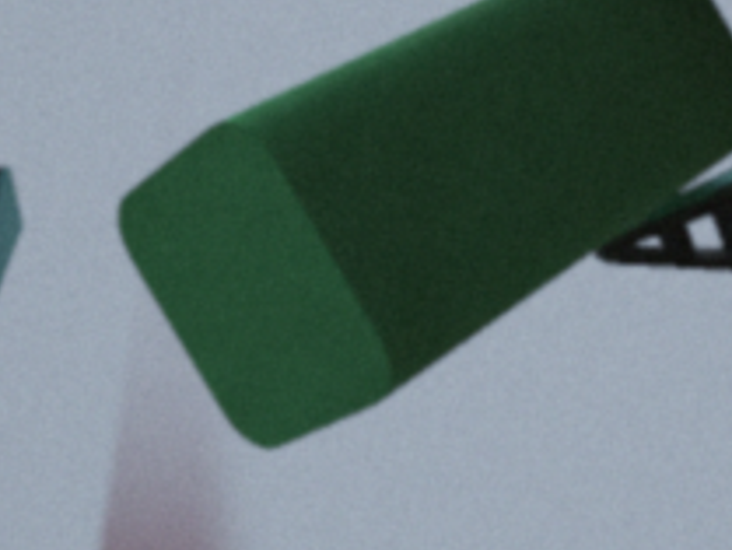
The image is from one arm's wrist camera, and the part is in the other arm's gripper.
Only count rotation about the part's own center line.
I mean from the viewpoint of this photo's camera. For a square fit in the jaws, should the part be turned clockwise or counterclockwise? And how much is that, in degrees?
14° clockwise
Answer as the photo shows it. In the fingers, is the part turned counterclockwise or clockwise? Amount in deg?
14° counterclockwise
